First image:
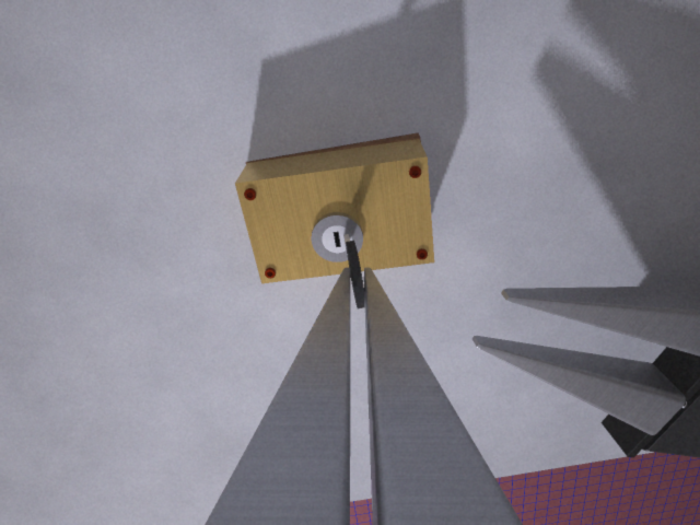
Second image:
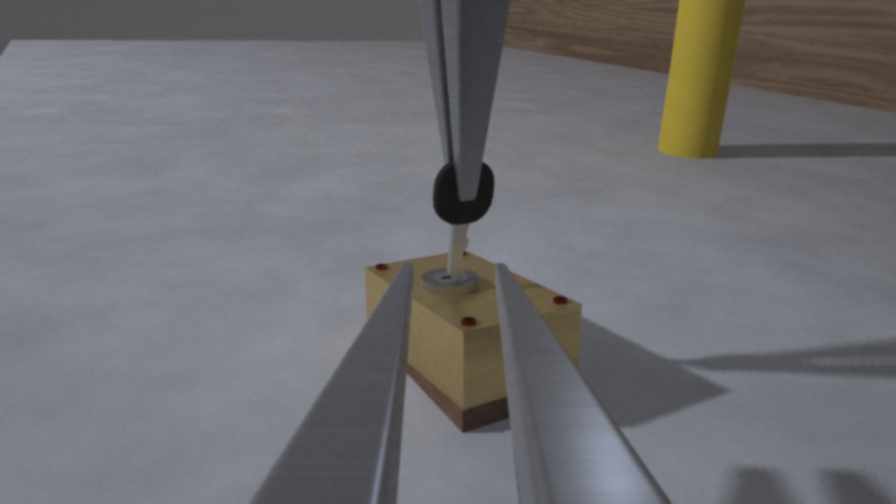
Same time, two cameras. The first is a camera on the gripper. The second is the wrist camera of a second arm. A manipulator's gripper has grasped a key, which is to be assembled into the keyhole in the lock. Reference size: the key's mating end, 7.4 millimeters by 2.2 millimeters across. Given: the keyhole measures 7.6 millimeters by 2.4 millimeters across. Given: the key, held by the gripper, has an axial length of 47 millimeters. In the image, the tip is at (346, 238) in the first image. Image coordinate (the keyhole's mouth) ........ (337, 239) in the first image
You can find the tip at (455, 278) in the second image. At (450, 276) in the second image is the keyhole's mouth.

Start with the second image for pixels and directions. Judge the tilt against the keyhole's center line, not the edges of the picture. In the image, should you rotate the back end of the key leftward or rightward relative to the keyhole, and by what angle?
Leftward, 5°
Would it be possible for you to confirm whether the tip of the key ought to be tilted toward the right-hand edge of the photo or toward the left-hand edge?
It ought to be tilted toward the right-hand edge.
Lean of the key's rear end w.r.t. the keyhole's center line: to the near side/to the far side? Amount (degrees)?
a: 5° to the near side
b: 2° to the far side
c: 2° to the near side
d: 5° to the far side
a
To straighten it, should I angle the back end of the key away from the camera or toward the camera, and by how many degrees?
Away from the camera, 5 degrees
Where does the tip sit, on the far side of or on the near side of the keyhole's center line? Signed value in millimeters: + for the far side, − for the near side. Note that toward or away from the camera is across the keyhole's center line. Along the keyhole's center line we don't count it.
-3.4
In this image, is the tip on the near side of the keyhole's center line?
Yes
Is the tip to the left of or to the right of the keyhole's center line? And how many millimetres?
2.2 mm right
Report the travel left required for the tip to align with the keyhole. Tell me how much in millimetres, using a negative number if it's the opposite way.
2.2
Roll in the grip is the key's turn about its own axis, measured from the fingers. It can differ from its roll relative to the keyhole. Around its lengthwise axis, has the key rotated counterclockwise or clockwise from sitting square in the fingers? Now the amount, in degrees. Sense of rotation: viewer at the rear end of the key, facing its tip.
8° counterclockwise
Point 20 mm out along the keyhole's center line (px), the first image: (335, 261)
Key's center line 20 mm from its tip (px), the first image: (351, 257)
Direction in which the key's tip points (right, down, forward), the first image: [-0.11, -0.43, 0.90]
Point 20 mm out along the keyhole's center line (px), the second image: (449, 227)
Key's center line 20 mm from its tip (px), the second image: (460, 230)
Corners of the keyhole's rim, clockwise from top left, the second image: (440, 277), (457, 274), (460, 276), (443, 279)
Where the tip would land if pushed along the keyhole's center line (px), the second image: (455, 279)
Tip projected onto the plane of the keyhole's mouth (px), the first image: (346, 238)
